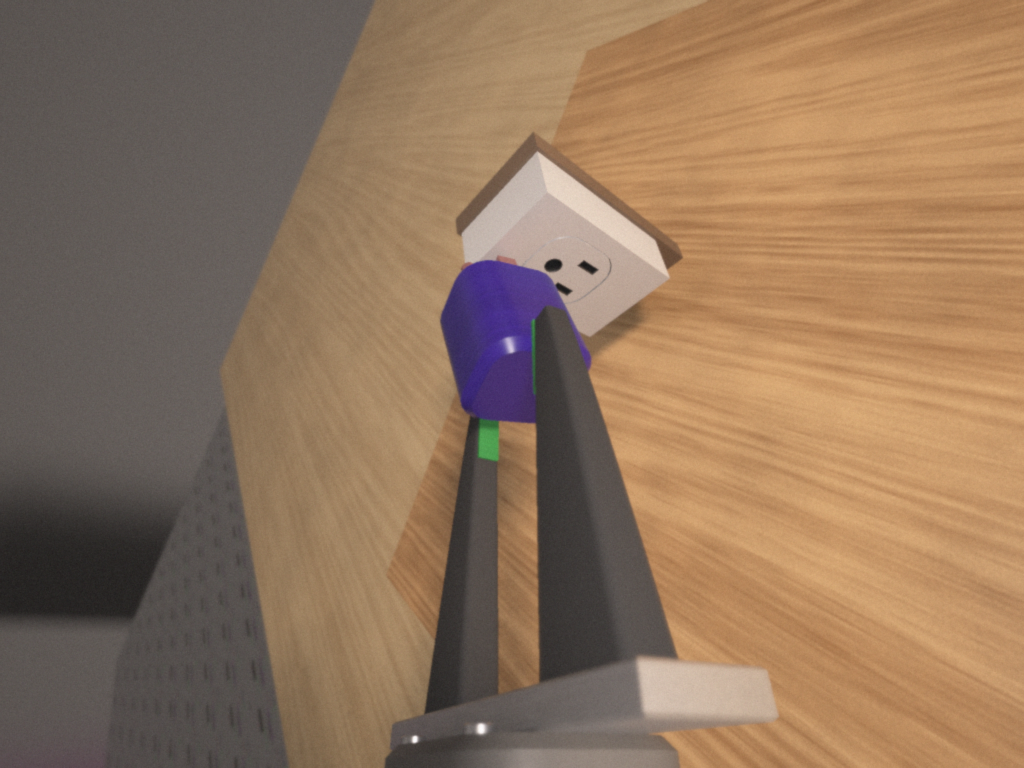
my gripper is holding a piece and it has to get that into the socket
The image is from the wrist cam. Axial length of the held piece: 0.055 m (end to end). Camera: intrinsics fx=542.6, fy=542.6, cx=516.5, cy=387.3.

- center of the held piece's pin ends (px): [484, 271]
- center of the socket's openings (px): [565, 272]
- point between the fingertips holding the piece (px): [513, 360]
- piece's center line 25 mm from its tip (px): [502, 318]
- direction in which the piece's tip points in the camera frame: [-0.26, -0.72, 0.65]
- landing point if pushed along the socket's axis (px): [483, 265]
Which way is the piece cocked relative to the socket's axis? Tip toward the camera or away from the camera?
away
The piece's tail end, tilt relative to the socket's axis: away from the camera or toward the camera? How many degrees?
7 deg toward
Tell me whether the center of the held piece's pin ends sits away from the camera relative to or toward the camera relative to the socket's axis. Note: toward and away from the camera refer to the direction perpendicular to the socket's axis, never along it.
toward
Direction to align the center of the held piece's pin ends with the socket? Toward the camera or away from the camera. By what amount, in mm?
11.2 mm away
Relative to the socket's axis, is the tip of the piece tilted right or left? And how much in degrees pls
9 deg left
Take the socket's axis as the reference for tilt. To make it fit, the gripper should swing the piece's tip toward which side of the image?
Right
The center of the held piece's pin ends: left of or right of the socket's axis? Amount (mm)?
27.0 mm left
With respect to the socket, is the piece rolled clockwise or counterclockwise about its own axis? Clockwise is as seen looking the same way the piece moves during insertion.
counterclockwise
